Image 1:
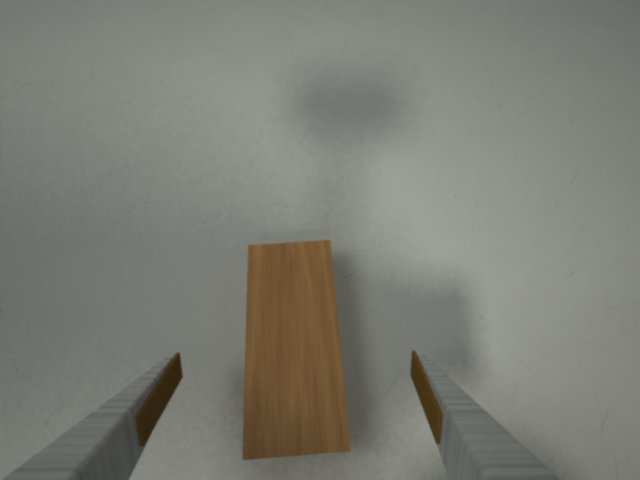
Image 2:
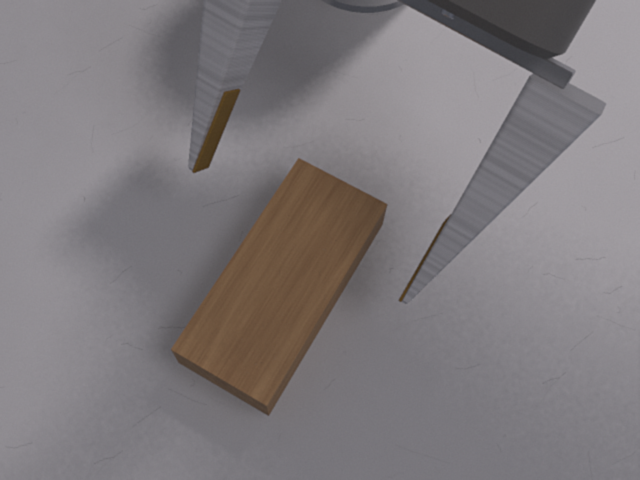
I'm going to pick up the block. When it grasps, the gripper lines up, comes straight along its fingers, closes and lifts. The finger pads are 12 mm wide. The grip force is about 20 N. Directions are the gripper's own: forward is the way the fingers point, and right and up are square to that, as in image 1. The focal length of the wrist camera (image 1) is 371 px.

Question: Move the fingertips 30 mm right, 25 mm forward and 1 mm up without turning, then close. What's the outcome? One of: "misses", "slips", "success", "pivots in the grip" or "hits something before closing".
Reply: hits something before closing

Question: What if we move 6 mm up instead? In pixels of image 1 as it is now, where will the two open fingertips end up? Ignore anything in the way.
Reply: (179, 351) and (411, 349)

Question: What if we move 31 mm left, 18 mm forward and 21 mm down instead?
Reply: (136, 380) and (335, 378)
